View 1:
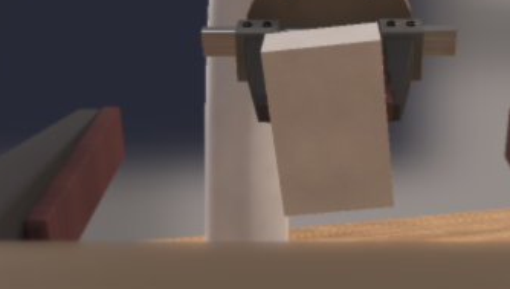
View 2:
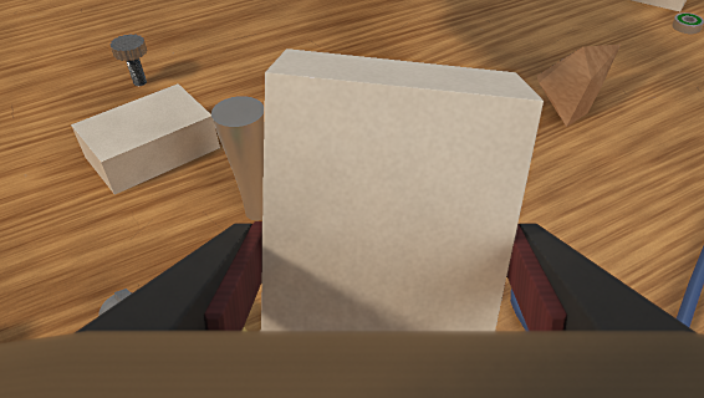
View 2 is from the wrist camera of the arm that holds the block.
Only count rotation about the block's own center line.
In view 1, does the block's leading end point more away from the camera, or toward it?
Toward
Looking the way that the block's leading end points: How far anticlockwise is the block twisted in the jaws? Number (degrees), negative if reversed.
-6
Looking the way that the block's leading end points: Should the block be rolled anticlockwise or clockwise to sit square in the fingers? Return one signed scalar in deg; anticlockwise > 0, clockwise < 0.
6
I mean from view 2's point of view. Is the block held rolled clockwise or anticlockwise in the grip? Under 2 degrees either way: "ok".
Clockwise
